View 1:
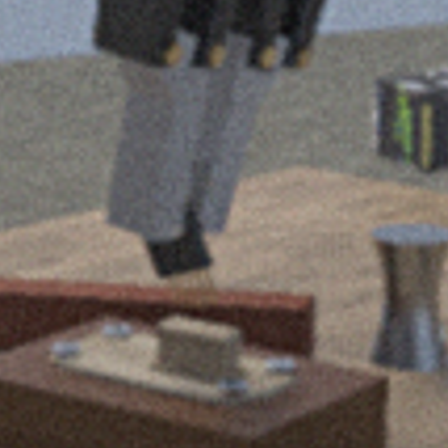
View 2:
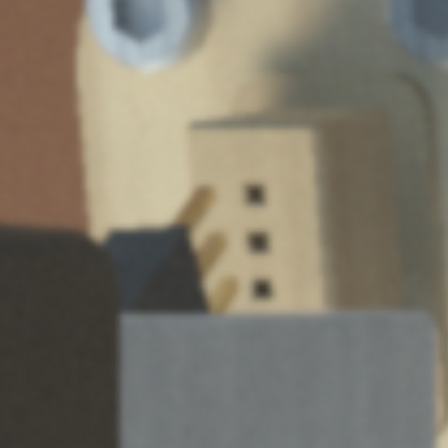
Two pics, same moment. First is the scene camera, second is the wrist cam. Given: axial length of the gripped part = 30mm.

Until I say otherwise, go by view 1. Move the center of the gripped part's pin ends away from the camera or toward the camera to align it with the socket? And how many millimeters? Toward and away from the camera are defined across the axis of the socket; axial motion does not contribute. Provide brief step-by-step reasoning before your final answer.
View 1: tip at (198,304), socket at (198,327)
View 2: tip at (230,283), socket at (261,288)
Let g be the gap along the axis, d the offset away from view 1's camera, and s the offset to the right in view 1
s ≈ 0.1 mm
In view 1 it looks 4.8 mm out along the axis: 0.96 g + 0.28 d = 4.8
In view 2 it looks 1.3 mm out along the axis: 0.49 g + 0.82 d + 0.3 s = 1.3
Solving: g = 5.5 mm, d = -1.7 mm
Answer: Away, 1.7 mm
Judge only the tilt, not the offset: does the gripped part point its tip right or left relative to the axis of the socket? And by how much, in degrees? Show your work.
Tip at (198,304)
10 mm back along its center line: (182,262)
If it were straight, that would be at (198,259)
The difference has a component of 16.4 px left
At about 4.65 px/mm, that's 16.4 / 4.65 = 3.5 mm
Its rear end leans asin(3.5 / 10) = 20° that way, so its tip points right
Answer: Right, 20°
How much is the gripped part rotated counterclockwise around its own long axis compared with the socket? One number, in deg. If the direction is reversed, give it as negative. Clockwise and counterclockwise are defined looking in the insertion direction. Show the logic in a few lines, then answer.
Across its tip, its midline runs from (179,308) to (218,301)
Matched to the socket, that would run from (180,308) to (217,301)
So it's rolled about 2° counterclockwise
Answer: 2
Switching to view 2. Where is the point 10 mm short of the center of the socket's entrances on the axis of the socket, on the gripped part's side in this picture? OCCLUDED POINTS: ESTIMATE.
(159,321)
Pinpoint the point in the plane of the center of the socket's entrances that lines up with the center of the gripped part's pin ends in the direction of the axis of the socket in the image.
(283,267)
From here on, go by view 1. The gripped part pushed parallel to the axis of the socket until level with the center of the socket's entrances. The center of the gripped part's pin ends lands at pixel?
(199,329)
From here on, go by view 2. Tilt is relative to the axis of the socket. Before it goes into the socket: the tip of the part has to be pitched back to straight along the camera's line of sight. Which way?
Toward the lens
